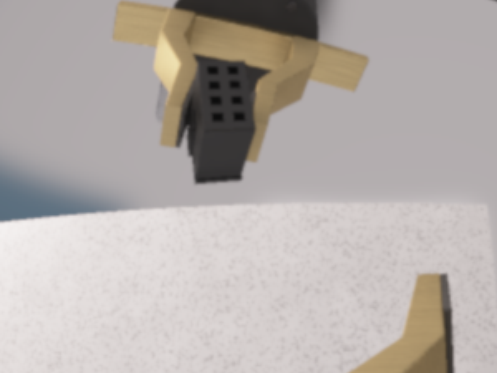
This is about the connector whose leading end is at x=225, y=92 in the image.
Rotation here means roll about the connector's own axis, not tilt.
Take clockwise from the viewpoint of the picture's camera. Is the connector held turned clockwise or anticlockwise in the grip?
Anticlockwise

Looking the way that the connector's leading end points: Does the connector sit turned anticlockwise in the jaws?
No
